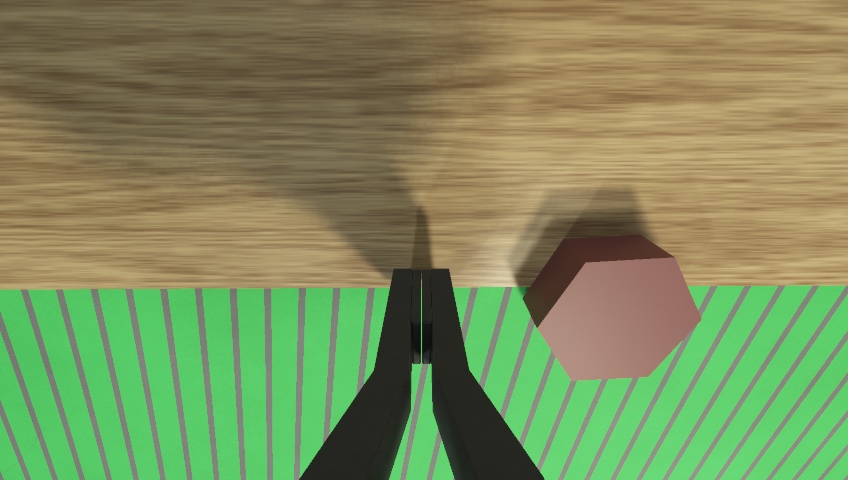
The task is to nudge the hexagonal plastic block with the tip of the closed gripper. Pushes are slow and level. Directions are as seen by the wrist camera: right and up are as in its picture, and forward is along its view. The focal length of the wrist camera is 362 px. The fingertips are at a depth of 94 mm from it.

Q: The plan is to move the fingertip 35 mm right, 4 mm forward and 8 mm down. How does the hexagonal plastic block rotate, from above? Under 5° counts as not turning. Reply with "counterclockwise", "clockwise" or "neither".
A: counterclockwise
